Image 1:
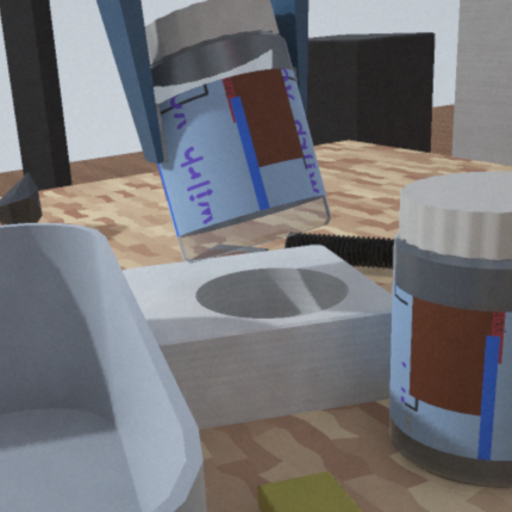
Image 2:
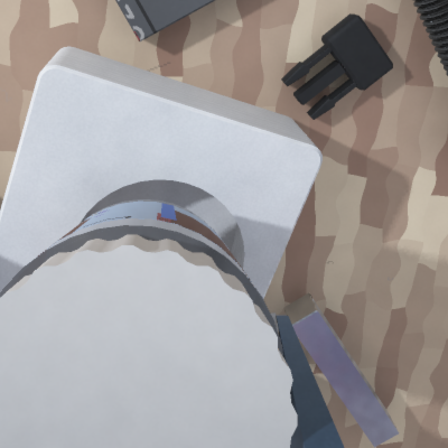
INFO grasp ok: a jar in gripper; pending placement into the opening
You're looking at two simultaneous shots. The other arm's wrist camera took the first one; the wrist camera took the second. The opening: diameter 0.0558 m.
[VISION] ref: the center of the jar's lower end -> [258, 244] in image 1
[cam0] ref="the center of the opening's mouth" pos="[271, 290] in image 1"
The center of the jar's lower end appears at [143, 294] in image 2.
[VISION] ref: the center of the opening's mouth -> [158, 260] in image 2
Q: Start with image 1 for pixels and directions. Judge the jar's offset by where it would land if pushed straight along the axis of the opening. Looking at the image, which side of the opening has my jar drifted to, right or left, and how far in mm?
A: Left, 4.0 mm
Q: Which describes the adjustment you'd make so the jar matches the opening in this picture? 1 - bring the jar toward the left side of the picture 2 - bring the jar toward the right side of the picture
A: 2
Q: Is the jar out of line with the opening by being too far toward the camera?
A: Yes
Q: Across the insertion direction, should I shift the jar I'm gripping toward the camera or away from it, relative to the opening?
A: I should shift it away from the camera.
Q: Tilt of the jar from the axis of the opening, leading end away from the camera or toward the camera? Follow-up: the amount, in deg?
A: toward, 16.3 deg
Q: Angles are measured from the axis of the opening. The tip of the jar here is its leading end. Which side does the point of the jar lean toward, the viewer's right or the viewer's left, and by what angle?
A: The viewer's right, 13.1°
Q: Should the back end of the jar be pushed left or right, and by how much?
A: Right, 13.1°
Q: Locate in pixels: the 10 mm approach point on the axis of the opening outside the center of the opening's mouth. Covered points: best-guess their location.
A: [270, 264]
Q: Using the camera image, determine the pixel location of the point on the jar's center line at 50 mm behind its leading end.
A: [221, 107]
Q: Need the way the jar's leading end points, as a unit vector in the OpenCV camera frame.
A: [0.27, 0.96, 0.06]
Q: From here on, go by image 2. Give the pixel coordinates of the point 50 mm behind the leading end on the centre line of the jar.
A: [134, 355]
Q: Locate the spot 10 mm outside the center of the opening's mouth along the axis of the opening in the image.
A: [159, 277]
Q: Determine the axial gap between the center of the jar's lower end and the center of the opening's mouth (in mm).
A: 18.6 mm
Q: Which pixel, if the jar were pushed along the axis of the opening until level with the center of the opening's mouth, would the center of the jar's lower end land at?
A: [143, 260]
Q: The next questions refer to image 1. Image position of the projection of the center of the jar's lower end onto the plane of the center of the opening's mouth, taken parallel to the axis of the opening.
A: [260, 293]
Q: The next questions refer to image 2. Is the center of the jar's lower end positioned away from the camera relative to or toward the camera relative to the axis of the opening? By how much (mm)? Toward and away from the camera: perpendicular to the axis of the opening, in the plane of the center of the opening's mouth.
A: toward, 0.3 mm
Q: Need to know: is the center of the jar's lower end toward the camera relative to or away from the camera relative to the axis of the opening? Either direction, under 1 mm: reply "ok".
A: ok
